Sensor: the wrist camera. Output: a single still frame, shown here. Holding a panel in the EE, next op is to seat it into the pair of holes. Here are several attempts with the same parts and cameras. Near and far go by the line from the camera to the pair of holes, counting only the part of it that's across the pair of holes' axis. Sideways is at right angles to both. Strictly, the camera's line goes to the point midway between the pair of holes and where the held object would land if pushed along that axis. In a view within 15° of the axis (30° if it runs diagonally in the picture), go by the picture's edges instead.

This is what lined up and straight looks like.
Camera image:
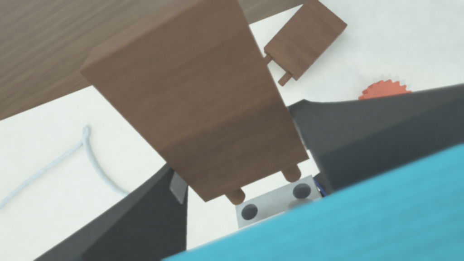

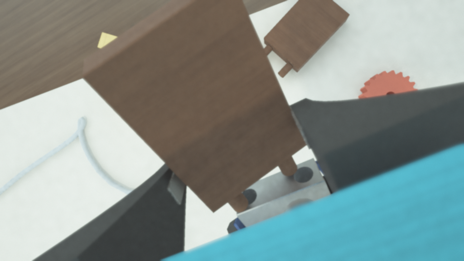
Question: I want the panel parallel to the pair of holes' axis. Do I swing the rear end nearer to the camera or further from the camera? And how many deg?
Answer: 0°
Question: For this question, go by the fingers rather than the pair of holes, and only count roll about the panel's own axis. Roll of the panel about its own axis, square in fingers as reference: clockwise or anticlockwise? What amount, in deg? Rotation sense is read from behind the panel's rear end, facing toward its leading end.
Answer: anticlockwise, 17°

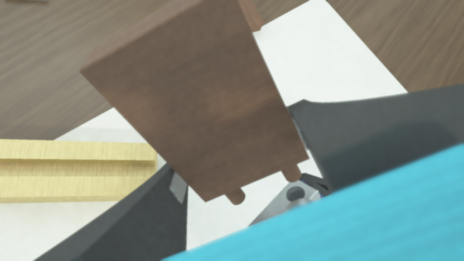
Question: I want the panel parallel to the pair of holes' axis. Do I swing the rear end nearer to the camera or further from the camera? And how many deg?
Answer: further, 2°
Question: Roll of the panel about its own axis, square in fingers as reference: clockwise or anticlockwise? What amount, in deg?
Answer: 0°
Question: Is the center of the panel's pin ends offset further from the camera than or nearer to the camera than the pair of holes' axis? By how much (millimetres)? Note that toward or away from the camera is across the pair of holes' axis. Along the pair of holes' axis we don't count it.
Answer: further, 9.7 mm

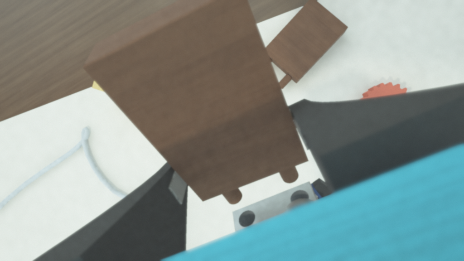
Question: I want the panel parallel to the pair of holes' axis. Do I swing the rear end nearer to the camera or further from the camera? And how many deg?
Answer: further, 2°
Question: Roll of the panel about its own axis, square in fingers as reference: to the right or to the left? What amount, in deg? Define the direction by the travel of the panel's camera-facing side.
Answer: 0°
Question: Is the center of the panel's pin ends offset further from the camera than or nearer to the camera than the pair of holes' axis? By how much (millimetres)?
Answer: further, 2.7 mm

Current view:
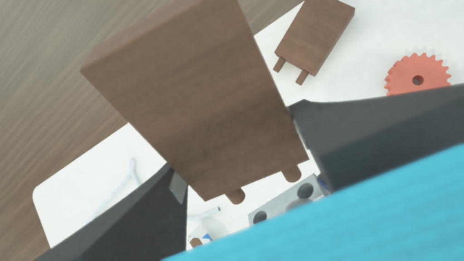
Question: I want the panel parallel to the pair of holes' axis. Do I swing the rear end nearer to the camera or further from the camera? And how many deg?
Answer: further, 11°
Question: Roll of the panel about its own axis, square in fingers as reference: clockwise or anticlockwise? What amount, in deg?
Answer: clockwise, 1°
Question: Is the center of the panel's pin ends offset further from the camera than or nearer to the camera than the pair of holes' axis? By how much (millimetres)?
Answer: nearer, 1.1 mm

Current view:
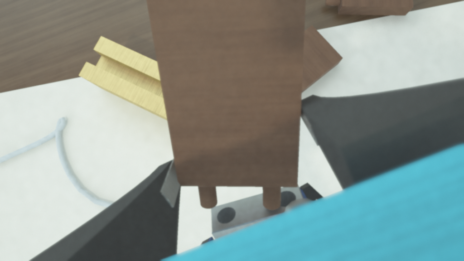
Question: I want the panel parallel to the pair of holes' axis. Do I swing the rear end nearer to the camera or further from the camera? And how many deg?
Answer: nearer, 6°
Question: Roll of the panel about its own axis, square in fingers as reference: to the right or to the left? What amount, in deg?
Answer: left, 6°

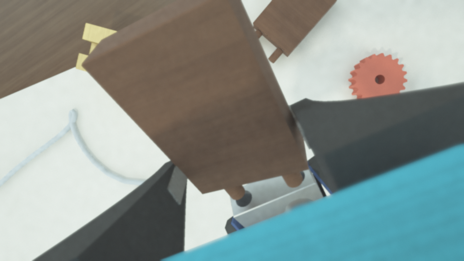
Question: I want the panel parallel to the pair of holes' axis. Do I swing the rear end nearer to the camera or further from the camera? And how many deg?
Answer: nearer, 5°
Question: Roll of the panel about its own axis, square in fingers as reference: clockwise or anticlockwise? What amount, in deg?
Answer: clockwise, 12°
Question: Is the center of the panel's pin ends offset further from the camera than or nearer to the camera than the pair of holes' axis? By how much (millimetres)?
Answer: nearer, 3.0 mm

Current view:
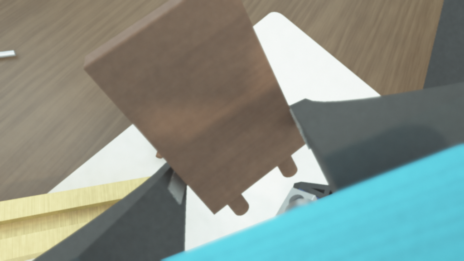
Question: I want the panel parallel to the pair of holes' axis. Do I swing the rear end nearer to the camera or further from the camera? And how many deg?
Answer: nearer, 3°
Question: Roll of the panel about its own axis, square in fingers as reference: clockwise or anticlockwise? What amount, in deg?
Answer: anticlockwise, 21°
